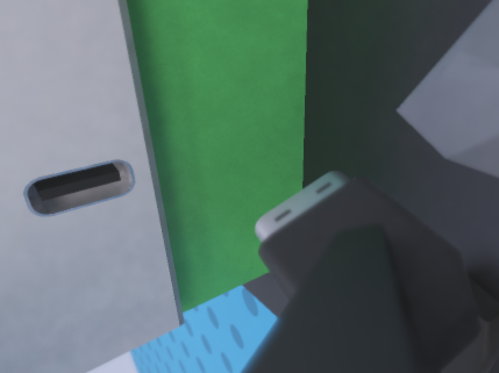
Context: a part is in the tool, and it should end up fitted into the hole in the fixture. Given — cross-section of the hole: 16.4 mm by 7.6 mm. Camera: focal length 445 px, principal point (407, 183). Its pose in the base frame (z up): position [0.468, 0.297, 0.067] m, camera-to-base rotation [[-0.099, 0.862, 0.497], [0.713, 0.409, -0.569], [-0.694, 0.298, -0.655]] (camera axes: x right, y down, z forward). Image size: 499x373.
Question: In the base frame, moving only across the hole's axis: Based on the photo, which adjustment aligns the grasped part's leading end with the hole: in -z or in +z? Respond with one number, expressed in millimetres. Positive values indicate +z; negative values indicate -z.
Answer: 20.7
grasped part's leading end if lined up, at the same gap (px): (177, 327)
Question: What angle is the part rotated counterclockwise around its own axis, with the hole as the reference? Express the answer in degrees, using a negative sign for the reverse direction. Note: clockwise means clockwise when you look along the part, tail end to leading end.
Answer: 23
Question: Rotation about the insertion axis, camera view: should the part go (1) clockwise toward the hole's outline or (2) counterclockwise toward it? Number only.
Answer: 1
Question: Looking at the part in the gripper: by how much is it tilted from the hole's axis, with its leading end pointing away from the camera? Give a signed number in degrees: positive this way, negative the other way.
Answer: 9
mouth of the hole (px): (83, 187)
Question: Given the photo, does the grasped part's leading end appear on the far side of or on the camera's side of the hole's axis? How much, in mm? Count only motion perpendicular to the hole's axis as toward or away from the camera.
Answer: 2.0 mm to the camera's side
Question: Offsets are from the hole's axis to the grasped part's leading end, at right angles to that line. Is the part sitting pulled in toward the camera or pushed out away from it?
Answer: Pulled in toward the camera, 2.0 mm.
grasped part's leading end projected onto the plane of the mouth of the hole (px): (187, 108)
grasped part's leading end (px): (305, 209)
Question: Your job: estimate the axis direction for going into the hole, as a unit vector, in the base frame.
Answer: [-0.07, -1.00, 0.00]
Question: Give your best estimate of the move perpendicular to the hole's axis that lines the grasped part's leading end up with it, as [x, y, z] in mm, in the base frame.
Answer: [11.9, -0.8, 20.7]
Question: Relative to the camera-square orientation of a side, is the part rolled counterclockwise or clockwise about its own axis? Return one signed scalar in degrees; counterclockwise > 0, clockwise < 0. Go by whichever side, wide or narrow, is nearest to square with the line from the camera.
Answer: -10
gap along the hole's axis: 41.4 mm
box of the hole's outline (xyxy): [27, 162, 132, 214]
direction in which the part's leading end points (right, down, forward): [-0.59, -0.43, 0.68]
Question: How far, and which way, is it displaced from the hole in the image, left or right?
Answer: 23.9 mm right
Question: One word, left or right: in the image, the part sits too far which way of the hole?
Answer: right
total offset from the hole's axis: 23.9 mm
